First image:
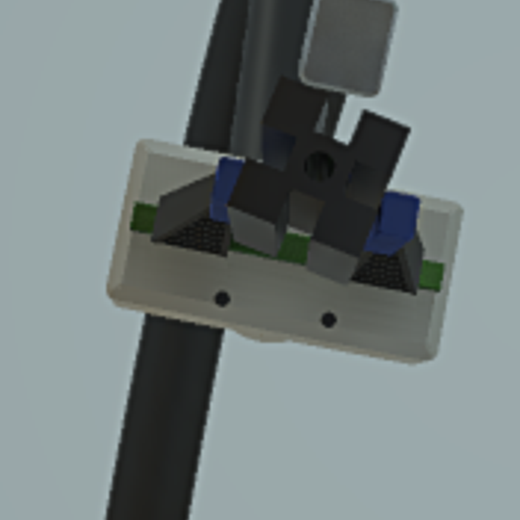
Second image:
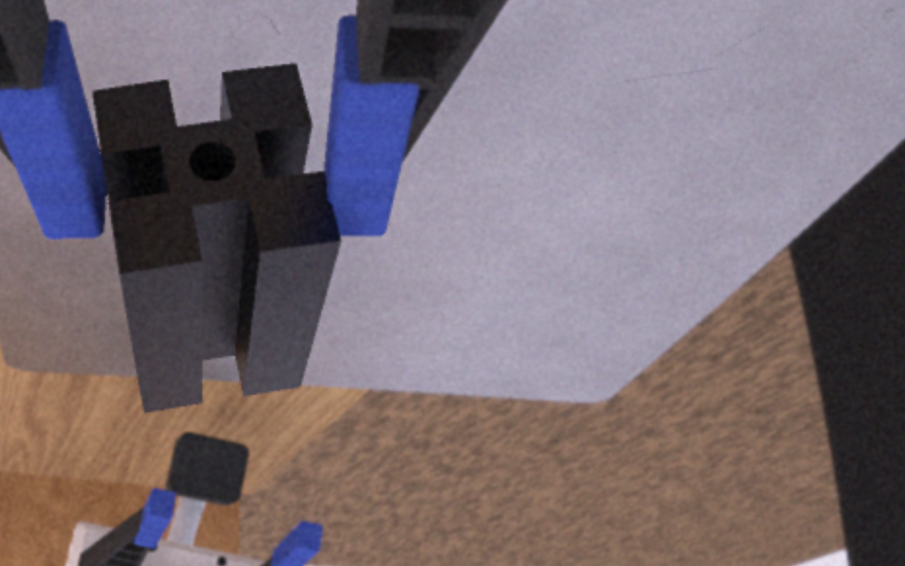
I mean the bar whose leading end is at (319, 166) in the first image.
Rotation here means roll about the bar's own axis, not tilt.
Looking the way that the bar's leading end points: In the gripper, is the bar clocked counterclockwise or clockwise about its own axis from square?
counterclockwise

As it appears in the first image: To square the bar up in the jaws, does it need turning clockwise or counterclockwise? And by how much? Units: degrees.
11° counterclockwise

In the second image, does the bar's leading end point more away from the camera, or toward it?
away

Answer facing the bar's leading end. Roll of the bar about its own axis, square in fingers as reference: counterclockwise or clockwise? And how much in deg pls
11° clockwise

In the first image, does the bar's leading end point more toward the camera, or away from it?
toward

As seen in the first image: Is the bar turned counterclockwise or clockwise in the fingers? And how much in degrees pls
11° clockwise
